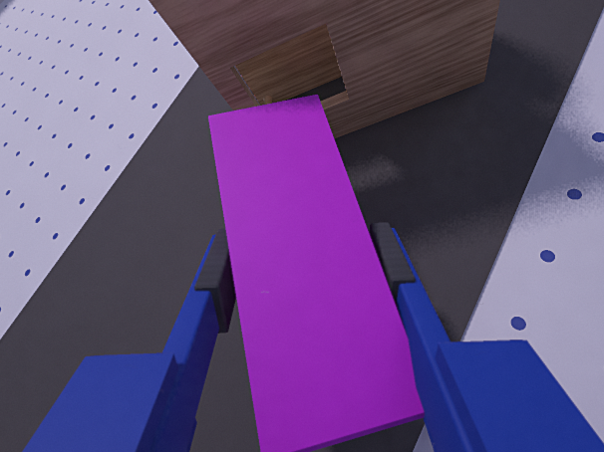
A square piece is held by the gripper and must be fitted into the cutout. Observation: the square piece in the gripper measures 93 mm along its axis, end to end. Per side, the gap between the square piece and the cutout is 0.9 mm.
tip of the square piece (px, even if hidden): (269, 139)
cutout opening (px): (295, 84)
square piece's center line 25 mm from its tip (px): (284, 195)
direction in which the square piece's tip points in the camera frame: [-0.24, -0.87, 0.44]
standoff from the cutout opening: 24 mm
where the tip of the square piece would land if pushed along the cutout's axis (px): (261, 92)
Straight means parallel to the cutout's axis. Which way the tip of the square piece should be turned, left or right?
It should be turned to the right.
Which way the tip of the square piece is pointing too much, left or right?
It points too much to the left.
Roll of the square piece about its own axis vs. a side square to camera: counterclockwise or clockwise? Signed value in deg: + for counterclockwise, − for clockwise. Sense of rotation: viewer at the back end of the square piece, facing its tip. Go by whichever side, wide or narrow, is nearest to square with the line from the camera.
-3
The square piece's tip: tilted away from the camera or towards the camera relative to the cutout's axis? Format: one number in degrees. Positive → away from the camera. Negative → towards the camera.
-1
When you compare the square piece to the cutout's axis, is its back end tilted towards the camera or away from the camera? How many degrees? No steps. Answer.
1 degree away
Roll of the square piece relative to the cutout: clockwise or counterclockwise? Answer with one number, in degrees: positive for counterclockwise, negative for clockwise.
-18
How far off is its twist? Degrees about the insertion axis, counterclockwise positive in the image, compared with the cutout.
-18
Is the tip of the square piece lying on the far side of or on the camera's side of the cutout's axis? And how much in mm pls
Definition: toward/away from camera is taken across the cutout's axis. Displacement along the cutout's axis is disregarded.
0 mm
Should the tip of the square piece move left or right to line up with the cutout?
right
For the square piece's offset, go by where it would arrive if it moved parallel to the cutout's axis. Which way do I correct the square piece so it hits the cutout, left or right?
right
